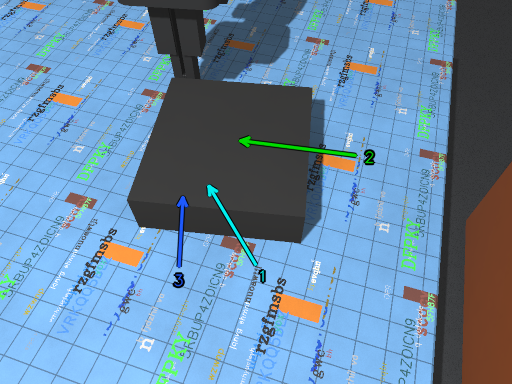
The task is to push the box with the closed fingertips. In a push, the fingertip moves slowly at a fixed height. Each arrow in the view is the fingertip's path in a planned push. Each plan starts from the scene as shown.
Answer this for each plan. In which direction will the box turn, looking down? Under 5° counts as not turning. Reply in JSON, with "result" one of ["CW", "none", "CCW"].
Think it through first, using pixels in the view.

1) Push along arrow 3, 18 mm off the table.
Center of mass: [230, 153]
Path: [179, 266] to [182, 197]
Looking along the push, its line passes 44 mm left of the center of mass.
Pushing on the left turns it clockwise.
Answer: {"result": "CW"}

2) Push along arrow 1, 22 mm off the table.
Center of mass: [230, 153]
Path: [255, 264] to [209, 186]
Looking along the push, its line passes 35 mm left of the center of mass.
Pushing on the left turns it clockwise.
Answer: {"result": "CW"}
